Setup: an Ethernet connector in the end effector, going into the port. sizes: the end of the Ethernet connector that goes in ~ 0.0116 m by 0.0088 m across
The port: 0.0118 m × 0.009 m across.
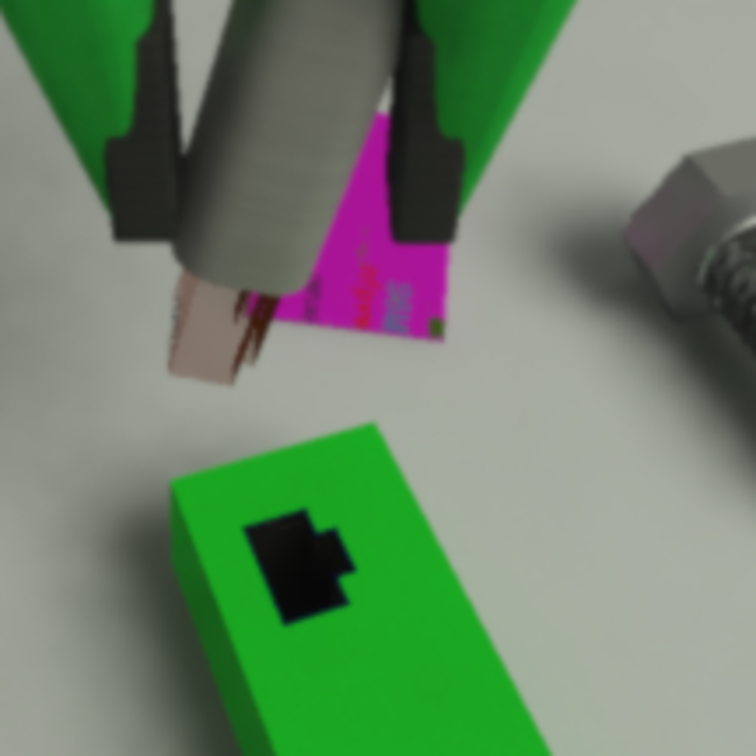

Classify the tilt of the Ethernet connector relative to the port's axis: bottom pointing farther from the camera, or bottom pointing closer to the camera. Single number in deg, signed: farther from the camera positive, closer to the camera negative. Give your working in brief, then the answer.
If it were straight, the Ethernet connector would be seen about 41° from end-on
It's seen about 46° from end-on
Its back end leans 46 - 41 = 5° farther from the camera, so its bottom points closer to the camera
So: -5
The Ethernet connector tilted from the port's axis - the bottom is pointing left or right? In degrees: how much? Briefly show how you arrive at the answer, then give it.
Bottom at x=201, y=340
30 mm back along its center line: x=283, y=109
If it were straight, that would be at x=204, y=113
The difference has a component of 77.9 px right
At about 11.42 px/mm, that's 77.9 / 11.42 = 6.8 mm
Its back end leans asin(6.8 / 30) = 13° that way, so its bottom points left
So: left, 13°
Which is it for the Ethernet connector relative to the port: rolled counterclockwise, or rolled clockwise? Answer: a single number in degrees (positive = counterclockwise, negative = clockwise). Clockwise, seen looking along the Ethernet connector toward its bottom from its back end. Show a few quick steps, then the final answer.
Across its bottom, its midline runs from x=159, y=332 to x=243, y=349
Matched to the port, that would run from x=161, y=344 to x=240, y=337
So it's rolled about 21° clockwise
So: -21
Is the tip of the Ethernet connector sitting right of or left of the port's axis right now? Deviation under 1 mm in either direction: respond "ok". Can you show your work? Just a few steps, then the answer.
Bottom at x=201, y=340, port at x=295, y=565
Gap along the axis ≈ 18.9 mm
Pushed straight in, it lands at x=200, y=451
Its miss has a component of 100.9 px left
Scale that way ≈ 9.22 px/mm
Offset = 100.9 / 9.22 = 10.9 mm
So: left
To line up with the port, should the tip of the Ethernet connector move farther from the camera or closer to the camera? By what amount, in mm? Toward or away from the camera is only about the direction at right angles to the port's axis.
closer, 14.0 mm
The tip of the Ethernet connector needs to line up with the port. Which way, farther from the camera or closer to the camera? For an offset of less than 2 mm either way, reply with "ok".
closer
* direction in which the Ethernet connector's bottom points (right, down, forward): [-0.29, 0.74, 0.61]
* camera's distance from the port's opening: 14.5 cm
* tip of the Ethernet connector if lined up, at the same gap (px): x=306, y=458
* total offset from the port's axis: 17.7 mm
